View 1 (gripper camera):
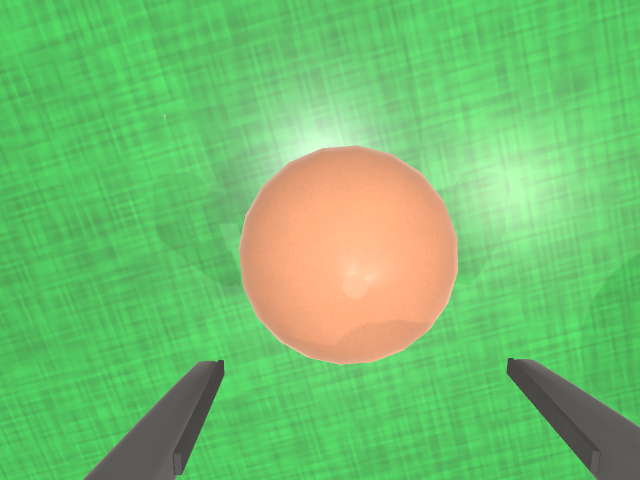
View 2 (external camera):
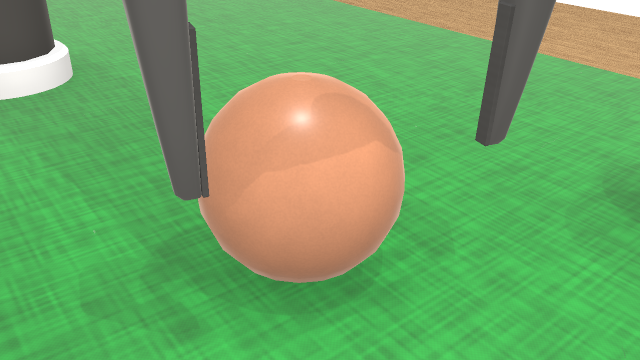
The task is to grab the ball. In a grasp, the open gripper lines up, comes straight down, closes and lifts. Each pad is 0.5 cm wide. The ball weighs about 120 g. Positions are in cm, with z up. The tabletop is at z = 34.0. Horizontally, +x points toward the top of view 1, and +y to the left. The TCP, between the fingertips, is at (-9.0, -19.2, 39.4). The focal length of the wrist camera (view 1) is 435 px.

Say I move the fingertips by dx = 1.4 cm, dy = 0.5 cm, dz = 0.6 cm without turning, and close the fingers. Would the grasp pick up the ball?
No.
